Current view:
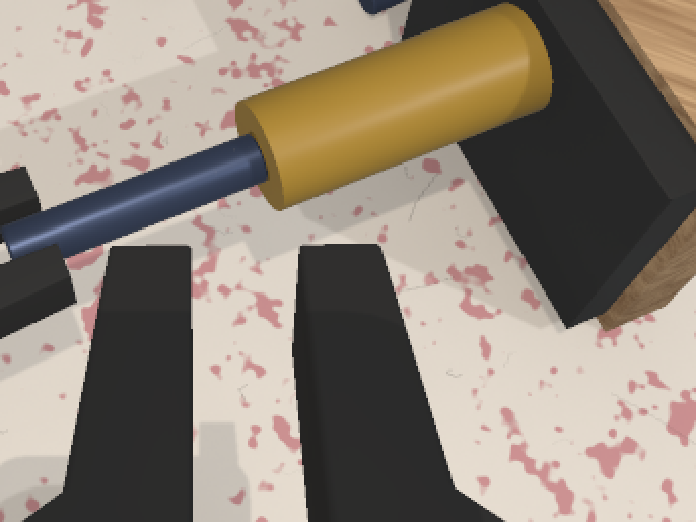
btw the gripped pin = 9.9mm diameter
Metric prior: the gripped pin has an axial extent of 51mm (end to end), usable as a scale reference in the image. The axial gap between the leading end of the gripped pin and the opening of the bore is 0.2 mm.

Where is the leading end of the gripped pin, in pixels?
(258,157)
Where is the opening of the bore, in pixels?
(258,156)
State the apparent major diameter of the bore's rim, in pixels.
53 px
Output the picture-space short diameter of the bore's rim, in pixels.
12 px
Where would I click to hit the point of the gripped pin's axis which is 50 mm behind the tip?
(11,251)
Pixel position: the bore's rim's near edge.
(264,154)
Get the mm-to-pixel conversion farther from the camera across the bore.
1.2
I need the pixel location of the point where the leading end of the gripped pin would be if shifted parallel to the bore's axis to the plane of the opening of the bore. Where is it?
(258,156)
